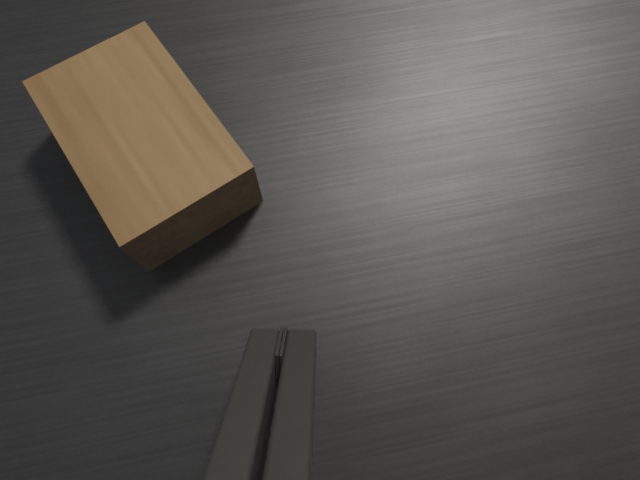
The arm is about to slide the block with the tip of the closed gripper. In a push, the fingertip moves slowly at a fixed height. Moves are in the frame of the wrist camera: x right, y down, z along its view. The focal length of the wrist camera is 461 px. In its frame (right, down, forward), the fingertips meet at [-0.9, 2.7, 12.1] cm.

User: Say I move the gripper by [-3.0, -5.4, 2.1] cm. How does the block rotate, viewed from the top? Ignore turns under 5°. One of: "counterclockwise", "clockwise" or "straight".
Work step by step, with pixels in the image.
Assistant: The push goes from [284, 344] to [191, 153].
In the image, it goes mostly up.
The center of mass is at [146, 143].
The push's line passes right of the center of mass.
Pushing up, right of the center of mass, turns it counterclockwise.
Answer: counterclockwise

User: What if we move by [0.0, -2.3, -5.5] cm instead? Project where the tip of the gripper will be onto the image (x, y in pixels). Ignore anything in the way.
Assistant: [254, 268]

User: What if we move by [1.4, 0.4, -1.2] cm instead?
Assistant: [338, 372]

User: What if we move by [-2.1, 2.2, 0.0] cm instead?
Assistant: [204, 429]

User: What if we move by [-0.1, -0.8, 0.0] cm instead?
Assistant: [278, 312]

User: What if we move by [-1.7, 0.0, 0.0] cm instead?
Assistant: [219, 344]

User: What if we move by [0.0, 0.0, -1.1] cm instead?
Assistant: [280, 355]
